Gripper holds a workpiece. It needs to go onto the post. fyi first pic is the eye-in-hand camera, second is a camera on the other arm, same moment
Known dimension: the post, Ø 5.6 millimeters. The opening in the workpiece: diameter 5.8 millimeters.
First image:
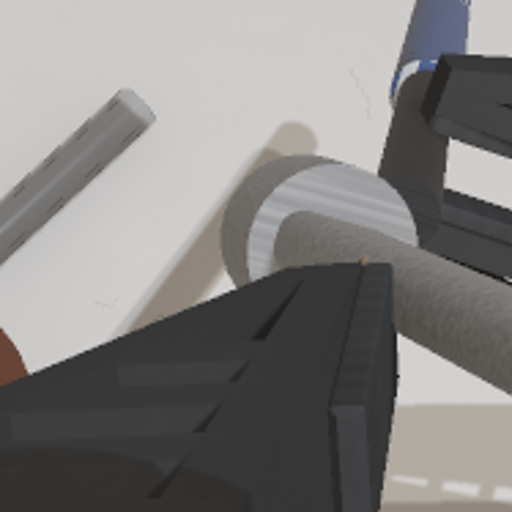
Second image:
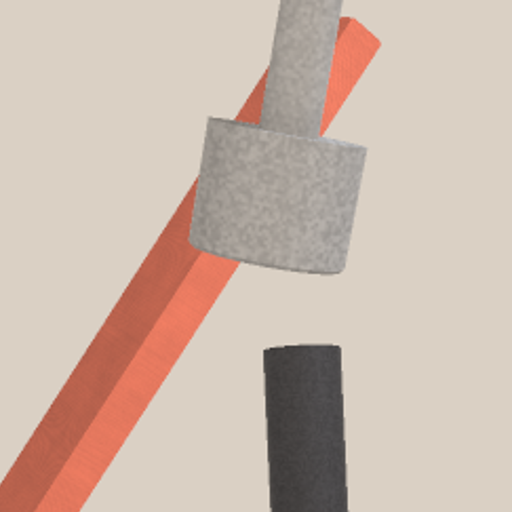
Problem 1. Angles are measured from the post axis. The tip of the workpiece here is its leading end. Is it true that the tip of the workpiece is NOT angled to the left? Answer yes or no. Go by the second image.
no
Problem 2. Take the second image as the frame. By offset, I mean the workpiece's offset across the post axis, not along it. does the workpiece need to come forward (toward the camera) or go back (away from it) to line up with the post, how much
forward, 6.7 mm
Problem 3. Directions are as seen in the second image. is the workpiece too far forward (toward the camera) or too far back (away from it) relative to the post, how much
too far back, 6.7 mm
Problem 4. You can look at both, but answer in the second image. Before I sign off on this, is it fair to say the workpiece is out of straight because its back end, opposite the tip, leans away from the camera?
No
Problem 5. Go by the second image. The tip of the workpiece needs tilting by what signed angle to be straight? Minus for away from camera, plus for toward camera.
+16°
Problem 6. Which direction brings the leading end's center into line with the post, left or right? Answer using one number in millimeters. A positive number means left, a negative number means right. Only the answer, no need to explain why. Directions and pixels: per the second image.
-2.3
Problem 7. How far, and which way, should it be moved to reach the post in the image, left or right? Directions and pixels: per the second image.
2.3 mm right
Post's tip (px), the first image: (404, 214)
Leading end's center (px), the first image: (301, 236)
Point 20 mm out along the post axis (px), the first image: (391, 284)
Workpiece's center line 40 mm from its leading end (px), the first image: (478, 321)
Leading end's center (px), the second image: (266, 258)
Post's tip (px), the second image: (301, 349)
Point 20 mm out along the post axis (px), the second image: (288, 65)
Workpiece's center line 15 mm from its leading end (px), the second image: (302, 51)
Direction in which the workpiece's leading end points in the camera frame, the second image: [-0.18, 0.94, 0.30]
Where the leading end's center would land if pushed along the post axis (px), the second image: (271, 359)
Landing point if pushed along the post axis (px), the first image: (310, 211)
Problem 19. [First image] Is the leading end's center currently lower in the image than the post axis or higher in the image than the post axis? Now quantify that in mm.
Higher, 0.2 mm
